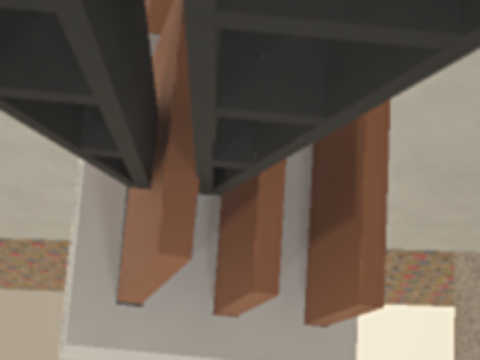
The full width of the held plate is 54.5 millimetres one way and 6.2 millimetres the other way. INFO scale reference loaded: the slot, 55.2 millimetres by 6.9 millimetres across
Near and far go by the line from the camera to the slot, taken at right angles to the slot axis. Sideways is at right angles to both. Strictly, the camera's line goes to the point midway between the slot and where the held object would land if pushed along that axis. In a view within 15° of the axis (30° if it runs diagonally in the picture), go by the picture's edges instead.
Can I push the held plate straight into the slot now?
Yes. It's lined up and straight, so push it straight in.
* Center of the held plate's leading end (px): [140, 196]
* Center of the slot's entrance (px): [139, 199]
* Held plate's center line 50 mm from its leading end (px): [184, 116]
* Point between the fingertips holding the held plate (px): [178, 153]
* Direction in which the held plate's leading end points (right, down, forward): [-0.26, 0.13, 0.96]
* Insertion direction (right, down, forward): [-0.25, 0.14, 0.96]
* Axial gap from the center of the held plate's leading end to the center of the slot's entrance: 0.0026 m
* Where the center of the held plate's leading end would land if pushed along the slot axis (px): [139, 199]
